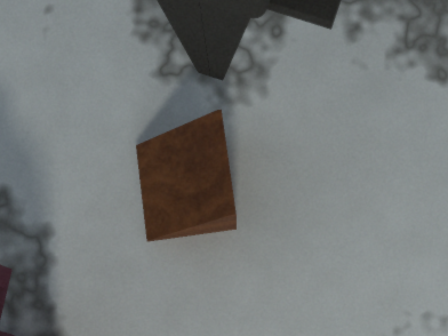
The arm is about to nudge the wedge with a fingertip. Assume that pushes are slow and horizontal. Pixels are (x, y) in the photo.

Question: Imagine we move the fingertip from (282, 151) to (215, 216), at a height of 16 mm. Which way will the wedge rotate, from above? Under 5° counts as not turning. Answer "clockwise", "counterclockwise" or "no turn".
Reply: clockwise
